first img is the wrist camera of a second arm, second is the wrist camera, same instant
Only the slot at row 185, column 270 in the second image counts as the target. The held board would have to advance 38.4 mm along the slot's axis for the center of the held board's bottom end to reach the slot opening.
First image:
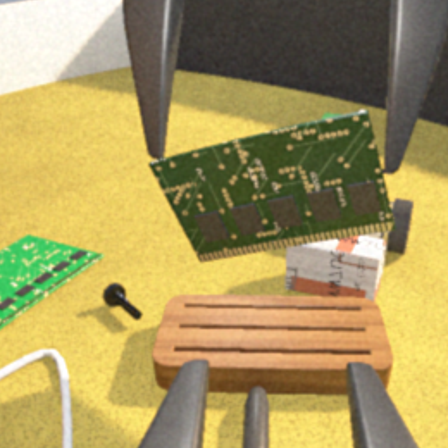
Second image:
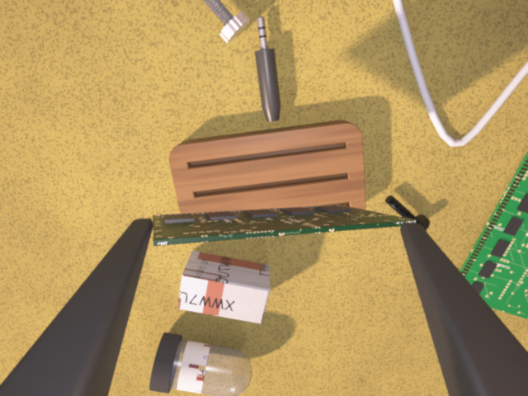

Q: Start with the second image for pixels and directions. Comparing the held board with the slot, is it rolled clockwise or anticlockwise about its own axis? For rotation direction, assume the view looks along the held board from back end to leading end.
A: clockwise

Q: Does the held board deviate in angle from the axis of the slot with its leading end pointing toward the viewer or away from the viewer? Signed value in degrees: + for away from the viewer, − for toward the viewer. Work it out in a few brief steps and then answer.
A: Leading end at [253, 211]
30 mm back along its center line: [278, 222]
If it were straight, that would be at [250, 244]
The difference has a component of 19.9 px toward the viewer
At about 2.91 px/mm, that's 19.9 / 2.91 = 6.8 mm
Its back end leans asin(6.8 / 30) = 13° that way, so its leading end points away from the viewer
So: 13

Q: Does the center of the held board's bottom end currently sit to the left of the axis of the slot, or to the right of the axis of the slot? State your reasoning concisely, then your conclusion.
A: Leading end at [253, 211], slot at [270, 185]
Gap along the axis ≈ 38.4 mm
Pushed straight in, it lands at [255, 184]
Its miss has a component of 14.7 px to the left
Scale that way ≈ 2.02 px/mm
Offset = 14.7 / 2.02 = 7.3 mm
So: left
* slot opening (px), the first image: [272, 327]
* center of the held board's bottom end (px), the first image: [293, 245]
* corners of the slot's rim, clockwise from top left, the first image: [180, 323], [363, 327], [364, 331], [179, 327]
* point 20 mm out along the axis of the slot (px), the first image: [273, 285]
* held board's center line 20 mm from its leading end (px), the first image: [277, 202]
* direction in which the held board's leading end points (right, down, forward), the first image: [0.32, 0.65, 0.68]
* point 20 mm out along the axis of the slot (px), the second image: [270, 198]
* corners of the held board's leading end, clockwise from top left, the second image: [157, 214], [335, 204], [335, 208], [157, 219]
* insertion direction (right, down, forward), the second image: [0.00, -0.31, 0.95]
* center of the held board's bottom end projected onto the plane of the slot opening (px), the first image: [289, 329]

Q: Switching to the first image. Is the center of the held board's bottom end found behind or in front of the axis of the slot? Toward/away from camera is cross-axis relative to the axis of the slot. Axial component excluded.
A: in front

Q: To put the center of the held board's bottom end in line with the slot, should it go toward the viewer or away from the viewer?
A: away

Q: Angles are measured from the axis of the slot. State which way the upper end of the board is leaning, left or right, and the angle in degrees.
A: Left, 19 degrees

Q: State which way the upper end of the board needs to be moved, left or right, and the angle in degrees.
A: Right, 19 degrees
